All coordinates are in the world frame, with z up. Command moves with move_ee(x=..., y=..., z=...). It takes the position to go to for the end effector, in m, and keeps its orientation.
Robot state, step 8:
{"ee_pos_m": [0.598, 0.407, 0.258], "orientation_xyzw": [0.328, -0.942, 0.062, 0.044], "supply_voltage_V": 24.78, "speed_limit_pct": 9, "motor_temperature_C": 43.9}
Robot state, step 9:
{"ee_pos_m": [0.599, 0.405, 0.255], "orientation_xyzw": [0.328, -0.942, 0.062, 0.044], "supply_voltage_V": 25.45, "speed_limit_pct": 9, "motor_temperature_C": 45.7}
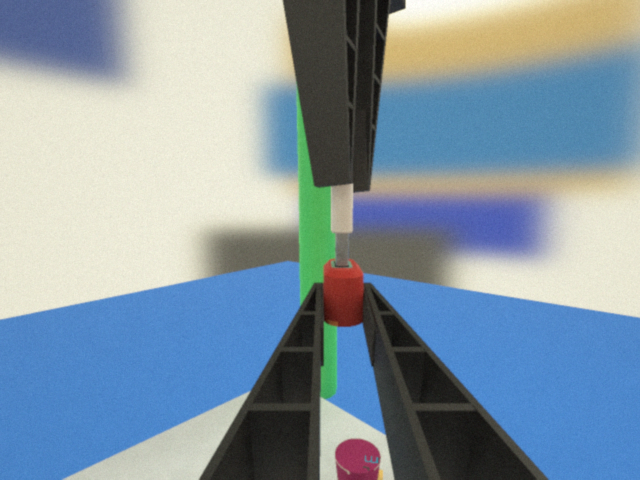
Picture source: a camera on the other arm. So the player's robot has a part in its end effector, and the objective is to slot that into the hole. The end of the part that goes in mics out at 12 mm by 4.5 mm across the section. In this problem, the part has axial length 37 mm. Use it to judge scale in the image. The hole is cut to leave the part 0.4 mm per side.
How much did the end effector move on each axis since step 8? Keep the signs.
[0.001, -0.002, -0.003]

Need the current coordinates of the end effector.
[0.599, 0.405, 0.255]
